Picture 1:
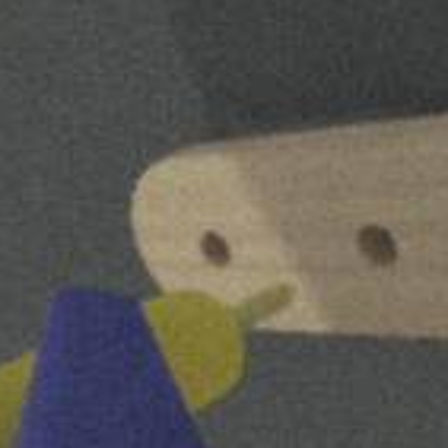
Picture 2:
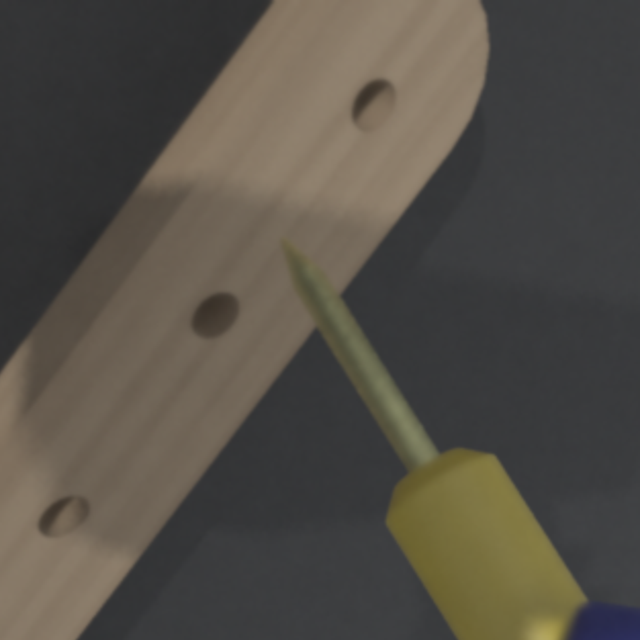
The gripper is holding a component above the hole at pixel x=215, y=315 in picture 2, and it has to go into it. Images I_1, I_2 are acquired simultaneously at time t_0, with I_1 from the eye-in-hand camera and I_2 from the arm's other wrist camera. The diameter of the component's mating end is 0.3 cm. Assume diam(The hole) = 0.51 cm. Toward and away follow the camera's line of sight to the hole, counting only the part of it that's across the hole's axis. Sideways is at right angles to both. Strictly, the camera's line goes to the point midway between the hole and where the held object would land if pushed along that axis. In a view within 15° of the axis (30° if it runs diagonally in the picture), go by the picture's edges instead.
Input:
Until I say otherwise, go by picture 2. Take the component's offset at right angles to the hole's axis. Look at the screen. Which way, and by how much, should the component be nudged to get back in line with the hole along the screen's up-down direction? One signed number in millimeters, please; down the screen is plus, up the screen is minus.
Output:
+9.2 mm
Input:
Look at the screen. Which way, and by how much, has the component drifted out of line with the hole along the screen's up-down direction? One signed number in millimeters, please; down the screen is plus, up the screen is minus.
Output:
-9.2 mm
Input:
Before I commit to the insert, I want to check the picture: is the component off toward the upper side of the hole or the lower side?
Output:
It's off toward the upper side in the picture.
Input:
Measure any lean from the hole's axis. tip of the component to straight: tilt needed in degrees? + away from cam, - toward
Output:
+16°
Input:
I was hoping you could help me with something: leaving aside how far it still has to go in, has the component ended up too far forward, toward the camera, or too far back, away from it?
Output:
forward
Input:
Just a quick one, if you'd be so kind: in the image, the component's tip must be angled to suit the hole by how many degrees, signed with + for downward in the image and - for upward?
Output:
+15°
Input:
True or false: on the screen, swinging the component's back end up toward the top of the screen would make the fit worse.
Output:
False
